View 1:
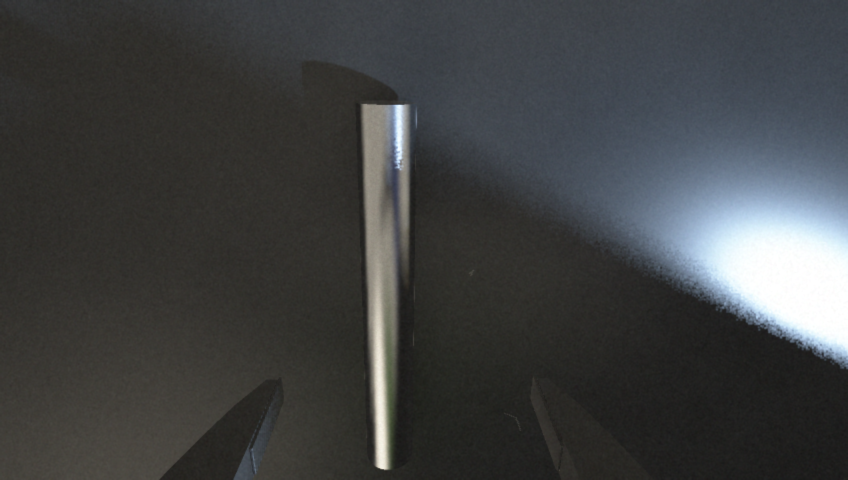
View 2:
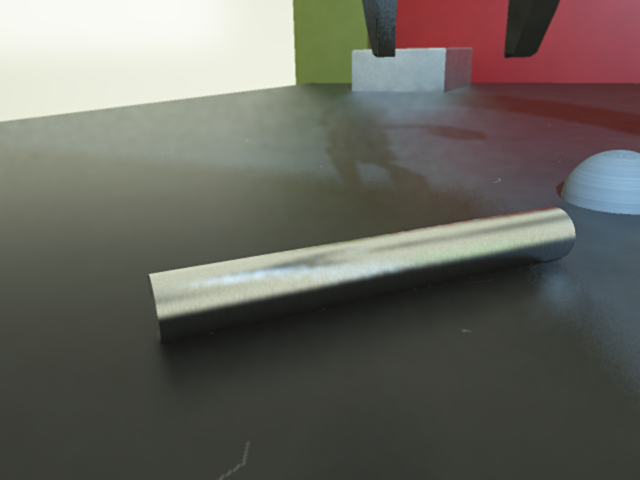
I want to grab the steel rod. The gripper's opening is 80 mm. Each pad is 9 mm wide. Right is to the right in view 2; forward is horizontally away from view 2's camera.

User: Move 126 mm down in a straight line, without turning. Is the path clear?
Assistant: No.
